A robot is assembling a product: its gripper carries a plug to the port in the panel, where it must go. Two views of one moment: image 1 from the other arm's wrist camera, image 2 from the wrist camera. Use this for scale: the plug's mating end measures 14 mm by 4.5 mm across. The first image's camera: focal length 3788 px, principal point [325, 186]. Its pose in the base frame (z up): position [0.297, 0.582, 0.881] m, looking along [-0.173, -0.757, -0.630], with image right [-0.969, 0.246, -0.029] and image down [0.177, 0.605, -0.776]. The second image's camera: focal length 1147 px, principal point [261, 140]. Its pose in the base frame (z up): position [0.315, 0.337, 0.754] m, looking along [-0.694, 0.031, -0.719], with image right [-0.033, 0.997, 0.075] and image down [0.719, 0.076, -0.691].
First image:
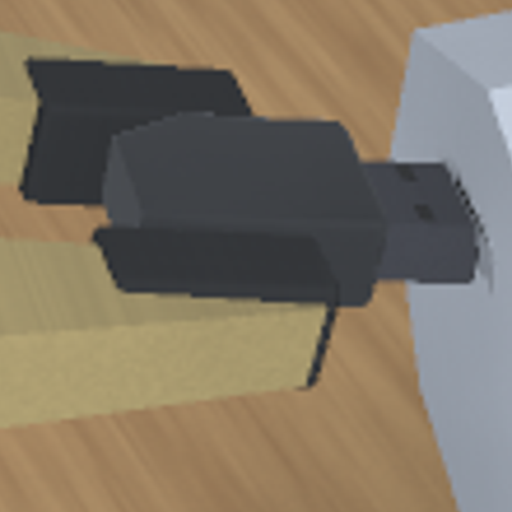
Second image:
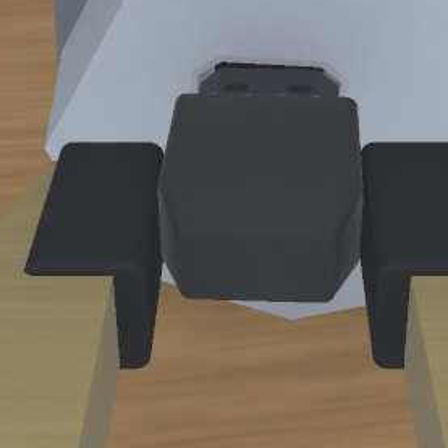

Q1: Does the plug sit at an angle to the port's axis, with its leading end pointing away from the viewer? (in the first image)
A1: yes
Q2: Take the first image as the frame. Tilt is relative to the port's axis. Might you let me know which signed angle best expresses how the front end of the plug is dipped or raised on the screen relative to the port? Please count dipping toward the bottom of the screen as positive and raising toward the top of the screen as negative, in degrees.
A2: +12.9°
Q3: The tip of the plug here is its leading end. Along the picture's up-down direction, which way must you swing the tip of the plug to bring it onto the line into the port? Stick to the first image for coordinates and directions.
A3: Upward
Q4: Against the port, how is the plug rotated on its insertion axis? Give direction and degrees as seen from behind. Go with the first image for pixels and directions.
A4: Anticlockwise 4.3°
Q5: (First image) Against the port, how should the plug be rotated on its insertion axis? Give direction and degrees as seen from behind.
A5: Clockwise 4.3°
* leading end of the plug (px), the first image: [456, 216]
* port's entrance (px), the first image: [466, 216]
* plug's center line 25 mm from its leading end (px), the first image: [175, 207]
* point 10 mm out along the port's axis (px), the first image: [354, 240]
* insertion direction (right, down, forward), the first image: [0.96, -0.20, 0.20]
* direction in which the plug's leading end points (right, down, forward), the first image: [0.95, 0.03, 0.30]
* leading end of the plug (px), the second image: [269, 86]
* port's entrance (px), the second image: [269, 82]
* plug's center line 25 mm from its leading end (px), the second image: [259, 234]
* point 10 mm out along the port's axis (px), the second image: [270, 154]
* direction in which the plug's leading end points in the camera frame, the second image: [0.04, -0.53, 0.85]
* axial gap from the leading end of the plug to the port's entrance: 0.8 mm
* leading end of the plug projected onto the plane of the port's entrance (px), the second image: [269, 81]
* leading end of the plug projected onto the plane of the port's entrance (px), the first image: [466, 214]
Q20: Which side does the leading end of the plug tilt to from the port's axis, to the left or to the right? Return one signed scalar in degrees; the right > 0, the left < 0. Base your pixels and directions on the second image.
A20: +2.1
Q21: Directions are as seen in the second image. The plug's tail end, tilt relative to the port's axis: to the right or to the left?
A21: left
